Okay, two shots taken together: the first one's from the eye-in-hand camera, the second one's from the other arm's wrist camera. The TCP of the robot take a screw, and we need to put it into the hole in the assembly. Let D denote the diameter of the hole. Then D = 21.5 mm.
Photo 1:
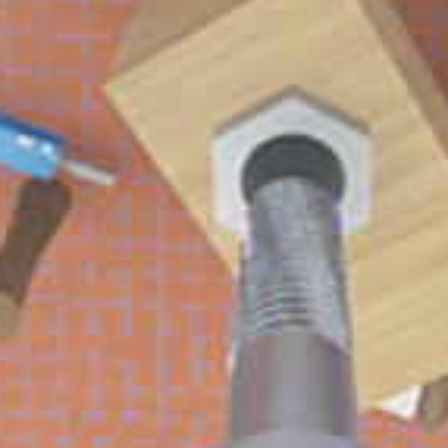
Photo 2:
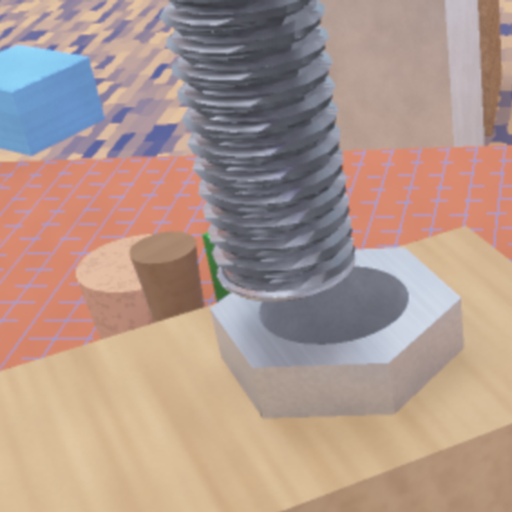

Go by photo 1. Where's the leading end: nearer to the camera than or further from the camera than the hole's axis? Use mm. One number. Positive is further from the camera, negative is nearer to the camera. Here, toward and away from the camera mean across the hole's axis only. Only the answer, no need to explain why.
5.8
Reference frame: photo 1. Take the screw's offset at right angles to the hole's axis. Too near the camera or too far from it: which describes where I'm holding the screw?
Too far from it.
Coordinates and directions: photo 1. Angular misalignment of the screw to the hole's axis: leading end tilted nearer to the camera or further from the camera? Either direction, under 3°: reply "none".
none
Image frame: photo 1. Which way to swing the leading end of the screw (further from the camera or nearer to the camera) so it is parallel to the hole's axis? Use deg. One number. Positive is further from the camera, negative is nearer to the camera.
0
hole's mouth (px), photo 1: [292, 182]
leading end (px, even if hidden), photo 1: [292, 221]
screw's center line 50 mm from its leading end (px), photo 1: [292, 371]
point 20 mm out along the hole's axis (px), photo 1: [292, 229]
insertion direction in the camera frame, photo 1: [0.00, -0.42, 0.91]
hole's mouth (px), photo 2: [334, 303]
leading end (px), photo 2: [287, 268]
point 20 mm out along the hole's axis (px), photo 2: [314, 171]
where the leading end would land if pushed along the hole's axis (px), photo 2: [294, 304]
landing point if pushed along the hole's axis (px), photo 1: [292, 207]
